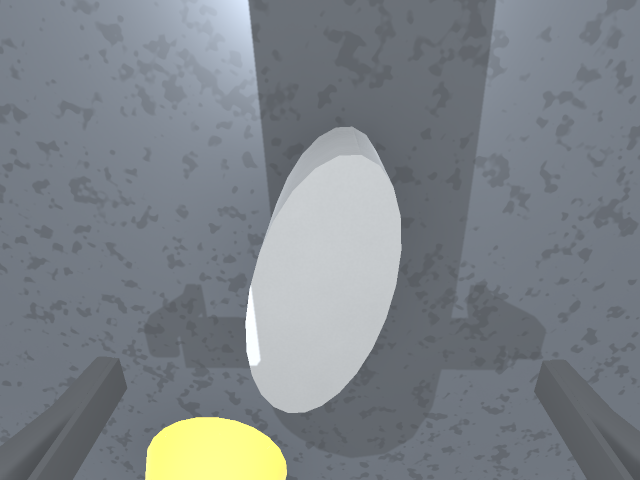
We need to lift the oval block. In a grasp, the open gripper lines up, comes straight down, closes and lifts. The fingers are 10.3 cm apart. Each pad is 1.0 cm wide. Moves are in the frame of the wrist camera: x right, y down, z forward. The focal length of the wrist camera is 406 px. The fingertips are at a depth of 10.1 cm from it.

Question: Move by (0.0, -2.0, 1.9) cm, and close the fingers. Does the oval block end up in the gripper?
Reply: Yes
